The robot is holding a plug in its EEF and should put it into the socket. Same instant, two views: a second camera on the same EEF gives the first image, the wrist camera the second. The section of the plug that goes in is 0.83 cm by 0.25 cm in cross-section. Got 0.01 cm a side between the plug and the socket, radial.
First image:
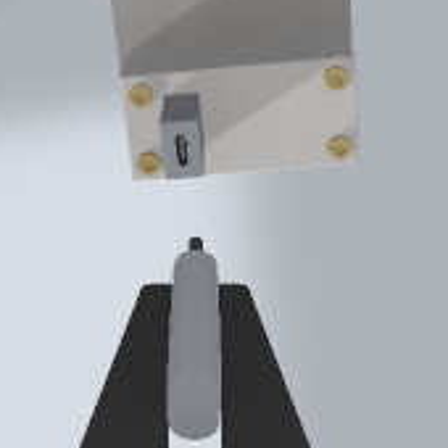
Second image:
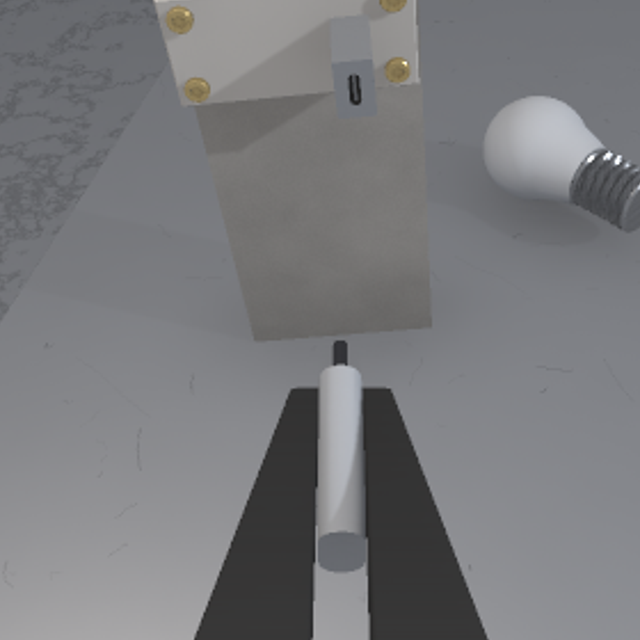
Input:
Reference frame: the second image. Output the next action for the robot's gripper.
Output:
Twist the plug 6 deg anticlockwise, as seen from its back end. Move the plug 5.1 mm to the right and 9.4 mm nearer to the camera. Then guide it straight in.
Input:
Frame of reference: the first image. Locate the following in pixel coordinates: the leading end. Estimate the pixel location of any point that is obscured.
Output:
(195, 257)
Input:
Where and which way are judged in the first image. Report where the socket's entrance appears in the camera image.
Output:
(181, 150)
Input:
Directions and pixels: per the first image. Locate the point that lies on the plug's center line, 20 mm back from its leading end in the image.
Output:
(195, 326)
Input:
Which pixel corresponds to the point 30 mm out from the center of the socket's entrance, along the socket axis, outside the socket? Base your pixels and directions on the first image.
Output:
(177, 201)
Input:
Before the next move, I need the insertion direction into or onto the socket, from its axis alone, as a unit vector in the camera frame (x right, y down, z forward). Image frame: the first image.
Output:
[0.02, -0.35, 0.94]
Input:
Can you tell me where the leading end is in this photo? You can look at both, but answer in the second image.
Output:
(340, 355)
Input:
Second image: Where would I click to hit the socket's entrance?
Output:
(354, 89)
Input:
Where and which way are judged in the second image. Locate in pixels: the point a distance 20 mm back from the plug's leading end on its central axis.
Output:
(340, 449)
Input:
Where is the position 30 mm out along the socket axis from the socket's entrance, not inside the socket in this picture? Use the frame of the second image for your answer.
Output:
(359, 166)
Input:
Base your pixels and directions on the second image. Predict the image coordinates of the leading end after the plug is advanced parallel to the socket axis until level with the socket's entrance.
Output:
(334, 124)
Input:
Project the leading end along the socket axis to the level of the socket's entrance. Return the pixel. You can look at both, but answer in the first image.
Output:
(201, 114)
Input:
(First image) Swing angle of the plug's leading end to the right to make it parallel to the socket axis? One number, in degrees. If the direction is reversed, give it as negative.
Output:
+1
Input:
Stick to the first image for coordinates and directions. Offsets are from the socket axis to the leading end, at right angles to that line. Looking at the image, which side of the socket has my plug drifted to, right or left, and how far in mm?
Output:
Right, 4.2 mm
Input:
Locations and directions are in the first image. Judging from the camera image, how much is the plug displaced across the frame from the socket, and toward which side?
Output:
4.2 mm toward the right
